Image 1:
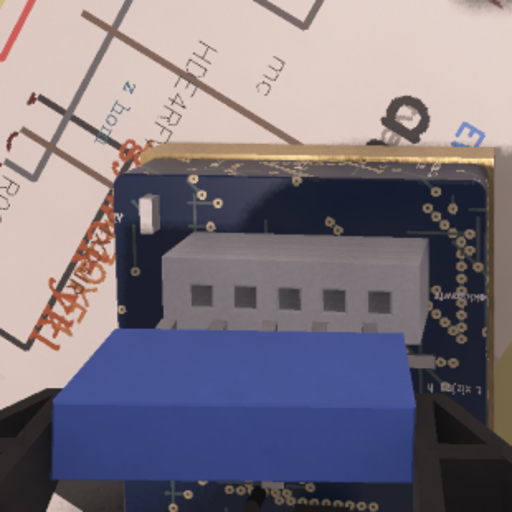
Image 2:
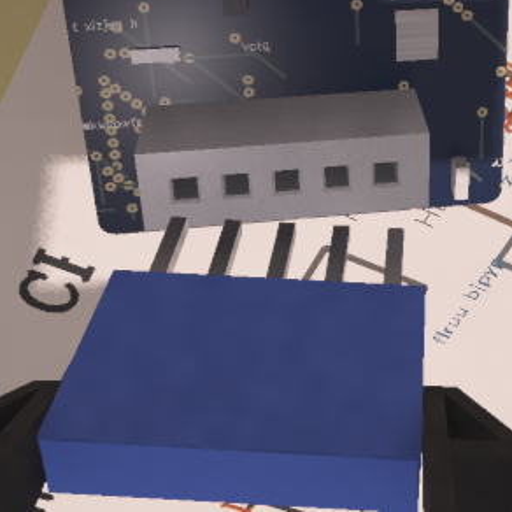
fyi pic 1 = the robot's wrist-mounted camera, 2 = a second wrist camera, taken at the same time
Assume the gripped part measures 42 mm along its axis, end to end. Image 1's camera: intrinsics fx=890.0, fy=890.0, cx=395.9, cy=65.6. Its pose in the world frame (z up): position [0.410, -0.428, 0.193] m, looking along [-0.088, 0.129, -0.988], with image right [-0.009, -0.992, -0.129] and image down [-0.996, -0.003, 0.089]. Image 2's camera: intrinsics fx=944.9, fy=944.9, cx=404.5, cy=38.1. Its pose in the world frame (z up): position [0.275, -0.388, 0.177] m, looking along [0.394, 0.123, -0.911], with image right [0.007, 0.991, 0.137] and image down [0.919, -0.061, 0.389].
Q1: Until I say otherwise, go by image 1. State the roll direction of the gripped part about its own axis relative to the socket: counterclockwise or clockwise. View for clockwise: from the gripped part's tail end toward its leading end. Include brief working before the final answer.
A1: Across its leading end, its midline runs from x=161, y=326 to x=376, y=330
Matched to the socket, that would run from x=161, y=330 to x=376, y=326
So it's rolled about 2° clockwise
Final answer: clockwise
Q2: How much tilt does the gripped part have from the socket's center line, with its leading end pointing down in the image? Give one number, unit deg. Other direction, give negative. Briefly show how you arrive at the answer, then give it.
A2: Leading end at x=269, y=328
30 mm back along its center line: x=247, y=401
If it were straight, that would be at x=206, y=417
The difference has a component of 16.7 px up in the image
At about 7.56 px/mm, that's 16.7 / 7.56 = 2.2 mm
Its tail end leans asin(2.2 / 30) = 4° that way, so its leading end points down in the image
Final answer: 4
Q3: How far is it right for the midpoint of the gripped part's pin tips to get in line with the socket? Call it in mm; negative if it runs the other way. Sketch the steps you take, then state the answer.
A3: Leading end at x=269, y=328, socket at x=288, y=300
Gap along the axis ≈ 13.0 mm
Pushed straight in, it lands at x=289, y=300
Its miss has a component of 1.2 px right
Scale that way ≈ 5.58 px/mm
Offset = 1.2 / 5.58 = 0.2 mm
Final answer: -0.2
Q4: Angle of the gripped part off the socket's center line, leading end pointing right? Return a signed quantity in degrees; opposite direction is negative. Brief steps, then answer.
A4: Leading end at x=269, y=328
30 mm back along its center line: x=247, y=401
If it were straight, that would be at x=206, y=417
The difference has a component of 39.9 px right
At about 7.62 px/mm, that's 39.9 / 7.62 = 5.2 mm
Its tail end leans asin(5.2 / 30) = 10° that way, so its leading end points left
Final answer: -10
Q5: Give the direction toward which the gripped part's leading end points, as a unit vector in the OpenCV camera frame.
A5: [-0.05, -0.02, 1.00]
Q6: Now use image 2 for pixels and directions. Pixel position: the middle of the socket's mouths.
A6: x=287, y=182
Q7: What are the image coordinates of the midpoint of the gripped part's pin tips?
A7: x=287, y=228
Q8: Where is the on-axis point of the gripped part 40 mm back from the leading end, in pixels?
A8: x=233, y=460
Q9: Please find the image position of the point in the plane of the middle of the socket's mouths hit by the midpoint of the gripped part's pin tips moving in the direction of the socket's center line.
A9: x=285, y=182
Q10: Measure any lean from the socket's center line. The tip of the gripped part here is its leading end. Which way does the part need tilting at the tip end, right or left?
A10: Left
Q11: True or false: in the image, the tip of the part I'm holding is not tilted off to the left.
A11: True
